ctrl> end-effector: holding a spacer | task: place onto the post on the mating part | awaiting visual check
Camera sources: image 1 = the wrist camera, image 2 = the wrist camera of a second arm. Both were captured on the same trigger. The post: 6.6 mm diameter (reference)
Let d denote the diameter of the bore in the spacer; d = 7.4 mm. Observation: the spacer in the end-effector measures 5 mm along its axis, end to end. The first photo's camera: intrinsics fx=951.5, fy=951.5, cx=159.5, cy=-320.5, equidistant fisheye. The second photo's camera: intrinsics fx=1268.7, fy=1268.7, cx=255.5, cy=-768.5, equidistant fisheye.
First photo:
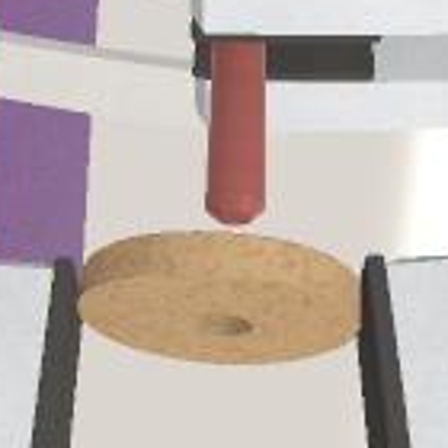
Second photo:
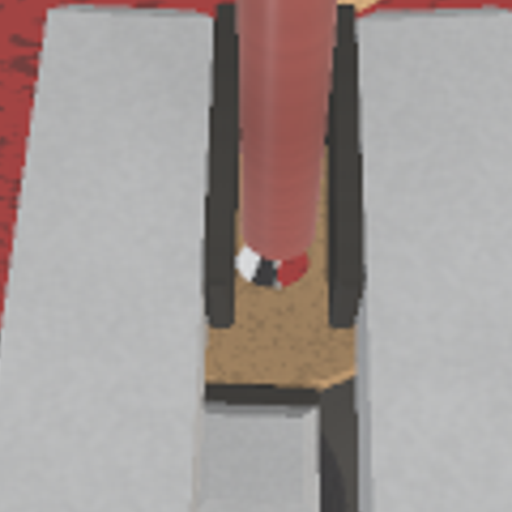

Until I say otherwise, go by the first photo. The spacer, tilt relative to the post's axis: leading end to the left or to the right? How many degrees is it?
right, 3 degrees
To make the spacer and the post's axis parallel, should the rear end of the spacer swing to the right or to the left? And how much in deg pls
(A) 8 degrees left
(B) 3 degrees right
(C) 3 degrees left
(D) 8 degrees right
B
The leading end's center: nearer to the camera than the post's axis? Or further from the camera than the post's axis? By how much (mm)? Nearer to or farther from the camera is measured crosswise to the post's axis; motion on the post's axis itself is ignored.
nearer, 0.4 mm
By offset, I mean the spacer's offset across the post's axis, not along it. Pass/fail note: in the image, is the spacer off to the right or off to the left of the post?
Off to the left
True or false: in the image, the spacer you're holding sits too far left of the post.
True
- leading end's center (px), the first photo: (221,285)
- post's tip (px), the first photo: (234,218)
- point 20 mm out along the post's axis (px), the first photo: (228,387)
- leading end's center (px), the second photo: (273,254)
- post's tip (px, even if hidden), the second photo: (278,234)
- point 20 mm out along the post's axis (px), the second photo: (275,301)
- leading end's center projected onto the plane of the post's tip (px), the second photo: (274,223)
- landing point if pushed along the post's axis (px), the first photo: (223,217)
